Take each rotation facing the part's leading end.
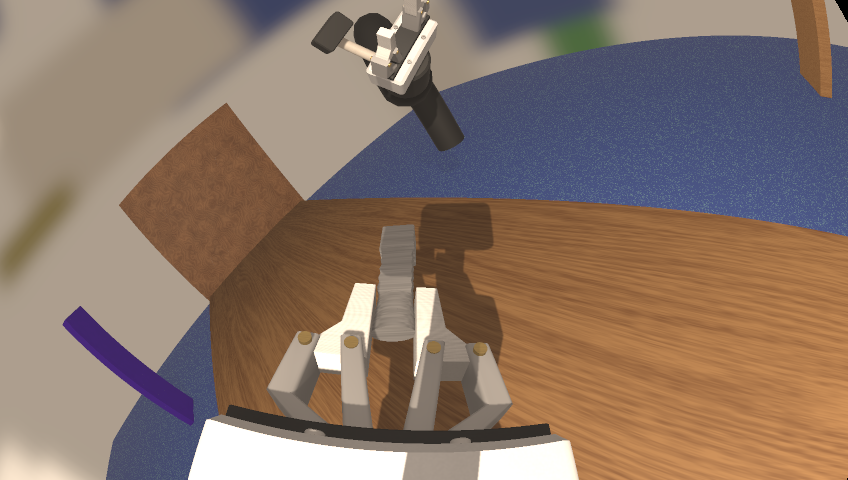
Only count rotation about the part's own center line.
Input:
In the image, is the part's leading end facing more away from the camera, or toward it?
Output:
away

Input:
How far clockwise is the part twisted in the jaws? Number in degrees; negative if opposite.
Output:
10
